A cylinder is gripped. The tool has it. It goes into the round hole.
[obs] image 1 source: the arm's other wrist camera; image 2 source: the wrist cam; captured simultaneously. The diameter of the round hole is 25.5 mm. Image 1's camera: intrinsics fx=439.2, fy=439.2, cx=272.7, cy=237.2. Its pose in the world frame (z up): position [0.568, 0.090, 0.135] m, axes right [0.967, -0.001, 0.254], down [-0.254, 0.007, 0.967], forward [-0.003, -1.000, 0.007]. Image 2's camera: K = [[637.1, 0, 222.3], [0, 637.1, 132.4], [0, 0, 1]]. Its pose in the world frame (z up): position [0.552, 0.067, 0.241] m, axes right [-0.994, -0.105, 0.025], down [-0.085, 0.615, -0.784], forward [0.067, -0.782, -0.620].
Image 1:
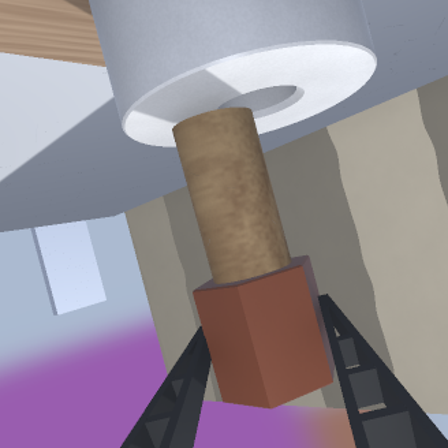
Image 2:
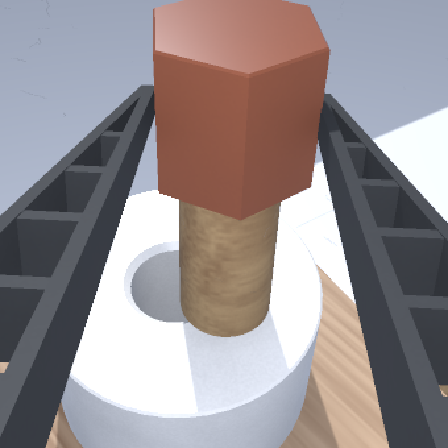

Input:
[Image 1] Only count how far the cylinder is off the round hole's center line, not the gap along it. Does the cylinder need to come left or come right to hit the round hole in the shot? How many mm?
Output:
Right, 15.0 mm

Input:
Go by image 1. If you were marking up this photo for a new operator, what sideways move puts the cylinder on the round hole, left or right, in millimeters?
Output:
Right, 15.0 mm

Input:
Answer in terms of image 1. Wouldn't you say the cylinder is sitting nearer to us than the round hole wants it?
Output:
Yes

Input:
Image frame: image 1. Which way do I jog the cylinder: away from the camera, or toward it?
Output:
away

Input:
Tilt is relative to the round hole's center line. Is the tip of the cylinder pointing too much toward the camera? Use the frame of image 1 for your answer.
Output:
Yes
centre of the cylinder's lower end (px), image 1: (212, 121)
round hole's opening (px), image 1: (258, 105)
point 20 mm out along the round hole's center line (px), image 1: (275, 166)
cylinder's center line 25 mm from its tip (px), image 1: (234, 202)
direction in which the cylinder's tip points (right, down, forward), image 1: [-0.26, -0.96, -0.06]
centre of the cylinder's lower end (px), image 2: (225, 299)
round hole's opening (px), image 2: (175, 280)
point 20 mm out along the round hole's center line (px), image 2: (173, 231)
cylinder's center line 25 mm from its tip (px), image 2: (228, 232)
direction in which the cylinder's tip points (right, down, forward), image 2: [-0.03, 0.81, 0.58]
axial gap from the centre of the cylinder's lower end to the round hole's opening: 3.3 mm
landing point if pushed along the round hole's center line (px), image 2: (224, 306)
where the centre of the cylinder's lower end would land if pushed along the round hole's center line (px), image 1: (209, 110)

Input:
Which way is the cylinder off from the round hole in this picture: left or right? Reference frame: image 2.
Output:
right

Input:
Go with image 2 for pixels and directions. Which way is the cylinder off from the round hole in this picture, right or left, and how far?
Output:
Right, 13.8 mm
